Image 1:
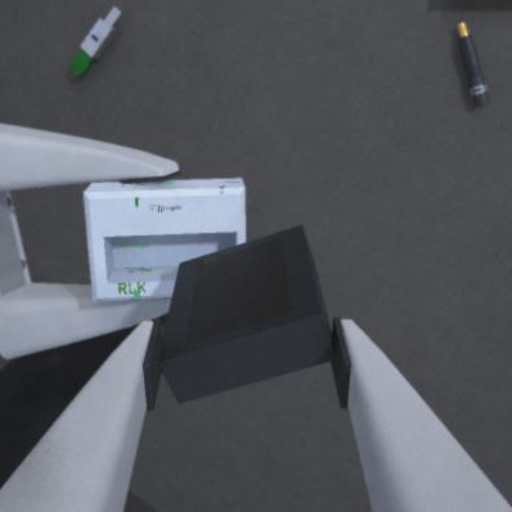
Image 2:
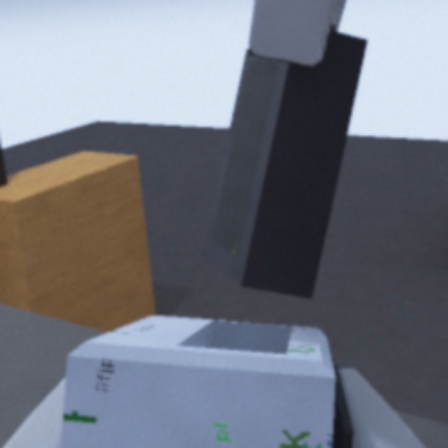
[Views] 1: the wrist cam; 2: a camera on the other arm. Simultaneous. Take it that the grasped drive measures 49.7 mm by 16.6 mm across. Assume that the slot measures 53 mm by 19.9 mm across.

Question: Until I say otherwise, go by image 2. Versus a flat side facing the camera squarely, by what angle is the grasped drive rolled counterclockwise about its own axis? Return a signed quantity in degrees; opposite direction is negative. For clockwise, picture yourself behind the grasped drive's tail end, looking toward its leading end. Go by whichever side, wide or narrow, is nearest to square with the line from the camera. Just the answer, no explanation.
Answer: 15
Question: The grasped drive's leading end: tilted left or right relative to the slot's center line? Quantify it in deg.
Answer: Left, 9°
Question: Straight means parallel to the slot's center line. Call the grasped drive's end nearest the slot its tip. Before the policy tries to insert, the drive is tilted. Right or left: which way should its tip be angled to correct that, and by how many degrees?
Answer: Right, 9 degrees
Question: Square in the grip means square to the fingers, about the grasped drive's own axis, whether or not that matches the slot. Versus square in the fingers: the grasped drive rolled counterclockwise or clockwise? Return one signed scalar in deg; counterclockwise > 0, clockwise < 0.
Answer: 19
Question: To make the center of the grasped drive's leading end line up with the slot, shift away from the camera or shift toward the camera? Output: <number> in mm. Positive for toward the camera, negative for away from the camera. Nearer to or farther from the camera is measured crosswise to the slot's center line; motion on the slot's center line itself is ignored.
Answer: 29.5
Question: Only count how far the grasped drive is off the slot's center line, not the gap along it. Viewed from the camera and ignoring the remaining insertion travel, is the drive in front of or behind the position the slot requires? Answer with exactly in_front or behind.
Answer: behind
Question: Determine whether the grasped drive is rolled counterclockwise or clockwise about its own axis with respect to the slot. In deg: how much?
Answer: Counterclockwise, 19°
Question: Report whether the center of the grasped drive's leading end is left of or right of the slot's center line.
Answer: Right
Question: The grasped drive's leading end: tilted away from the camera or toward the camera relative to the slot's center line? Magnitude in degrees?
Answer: Away, 5°
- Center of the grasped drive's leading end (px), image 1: [247, 261]
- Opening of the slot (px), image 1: [172, 257]
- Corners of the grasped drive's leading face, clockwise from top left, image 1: [179, 262], [302, 224], [314, 260], [195, 297]
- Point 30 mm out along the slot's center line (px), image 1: [167, 286]
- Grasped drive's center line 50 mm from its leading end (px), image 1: [247, 342]
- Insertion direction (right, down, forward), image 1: [-0.10, -0.24, 0.97]
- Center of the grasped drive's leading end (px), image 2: [250, 274]
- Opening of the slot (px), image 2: [243, 334]
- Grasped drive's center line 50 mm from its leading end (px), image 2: [292, 78]
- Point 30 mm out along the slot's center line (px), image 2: [251, 193]
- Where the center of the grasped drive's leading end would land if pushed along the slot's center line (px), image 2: [247, 322]
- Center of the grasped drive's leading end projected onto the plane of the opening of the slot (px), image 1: [244, 251]
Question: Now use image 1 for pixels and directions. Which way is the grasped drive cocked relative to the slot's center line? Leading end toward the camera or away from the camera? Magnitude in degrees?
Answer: Toward, 9°
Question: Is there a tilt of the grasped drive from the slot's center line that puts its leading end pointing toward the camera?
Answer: Yes
